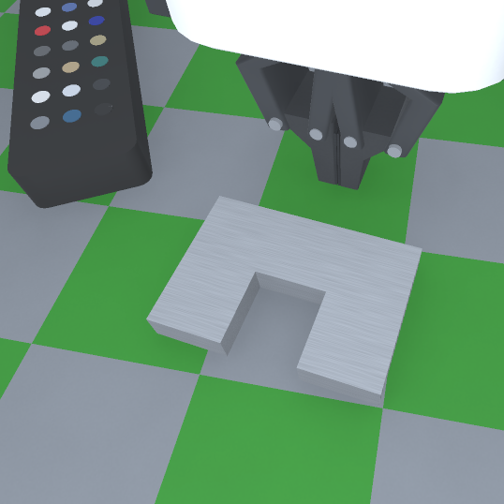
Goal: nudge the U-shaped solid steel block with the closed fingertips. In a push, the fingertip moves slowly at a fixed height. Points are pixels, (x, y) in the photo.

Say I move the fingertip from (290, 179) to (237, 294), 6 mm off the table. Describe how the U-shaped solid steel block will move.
It slides, and turns counterclockwise by about 35° (seen from above).
